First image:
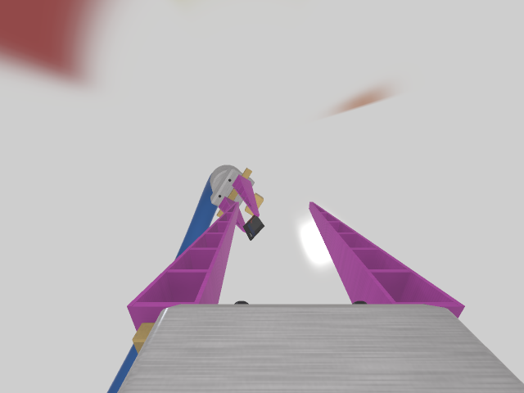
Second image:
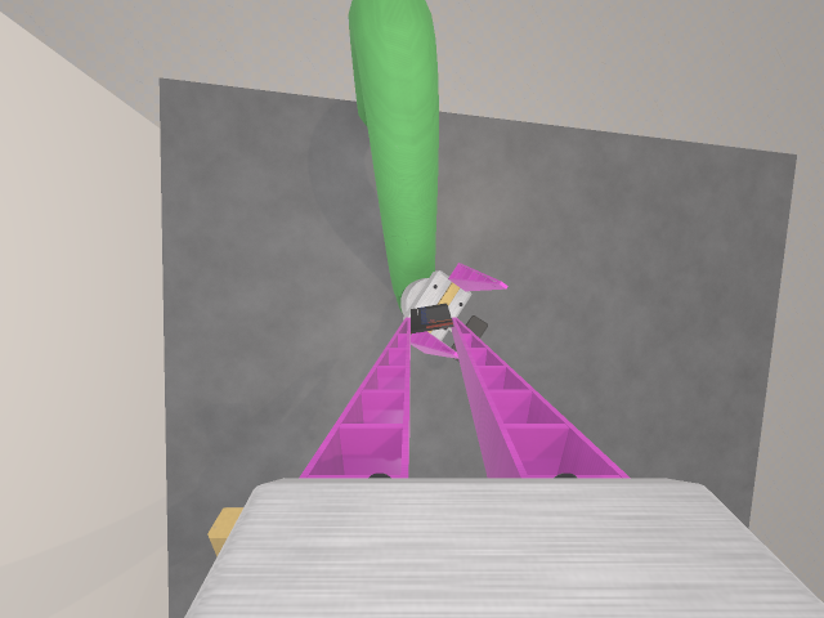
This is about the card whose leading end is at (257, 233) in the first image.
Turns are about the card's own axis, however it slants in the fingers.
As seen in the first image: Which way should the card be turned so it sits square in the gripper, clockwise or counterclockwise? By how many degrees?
counterclockwise, 10 deg

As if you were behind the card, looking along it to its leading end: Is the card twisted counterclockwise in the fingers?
yes

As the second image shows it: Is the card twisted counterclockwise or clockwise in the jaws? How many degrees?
counterclockwise, 10 deg

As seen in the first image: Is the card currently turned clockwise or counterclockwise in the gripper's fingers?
clockwise
